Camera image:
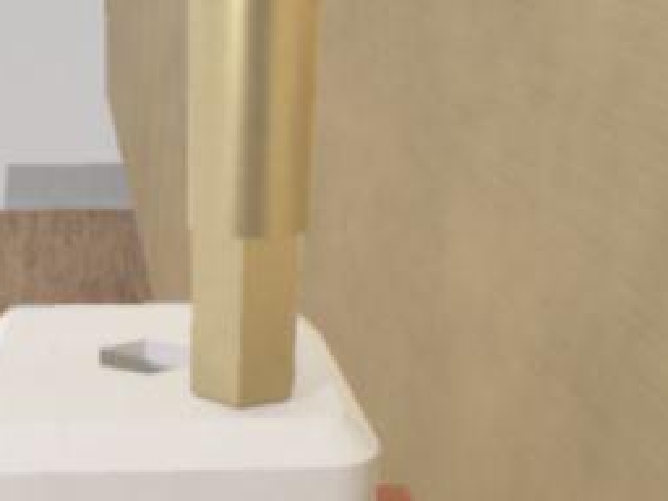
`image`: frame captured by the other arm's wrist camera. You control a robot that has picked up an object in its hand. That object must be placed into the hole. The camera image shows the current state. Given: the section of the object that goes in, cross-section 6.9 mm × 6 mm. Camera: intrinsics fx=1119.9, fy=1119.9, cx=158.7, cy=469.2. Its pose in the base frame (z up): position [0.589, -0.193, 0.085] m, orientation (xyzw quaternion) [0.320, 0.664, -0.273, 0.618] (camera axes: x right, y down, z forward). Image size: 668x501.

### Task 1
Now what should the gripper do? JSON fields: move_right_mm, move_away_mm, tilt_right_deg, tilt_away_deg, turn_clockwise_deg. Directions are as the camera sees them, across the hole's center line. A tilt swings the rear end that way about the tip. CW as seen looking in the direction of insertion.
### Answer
{"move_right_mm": -6.1, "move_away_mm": 6.7, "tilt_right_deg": 0, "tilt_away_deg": 0, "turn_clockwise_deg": -12}

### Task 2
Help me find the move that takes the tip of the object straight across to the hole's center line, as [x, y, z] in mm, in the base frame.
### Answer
[2.0, -7.1, 5.2]

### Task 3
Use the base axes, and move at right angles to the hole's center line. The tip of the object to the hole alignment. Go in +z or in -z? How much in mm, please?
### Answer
+z, 5 mm

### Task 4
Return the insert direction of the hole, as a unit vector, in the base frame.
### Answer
[0.96, 0.27, -0.01]
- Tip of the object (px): (243, 391)
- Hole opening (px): (146, 356)
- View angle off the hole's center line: 70.9°
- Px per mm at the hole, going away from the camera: 5.1
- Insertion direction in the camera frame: [0.00, 0.91, 0.42]
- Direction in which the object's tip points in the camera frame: [0.00, 0.91, 0.42]

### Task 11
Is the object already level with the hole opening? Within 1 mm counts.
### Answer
Yes
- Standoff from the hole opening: 0 mm
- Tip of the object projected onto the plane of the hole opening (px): (243, 393)
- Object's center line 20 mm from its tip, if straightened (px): (254, 34)
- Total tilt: 0.0°
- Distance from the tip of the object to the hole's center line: 9 mm
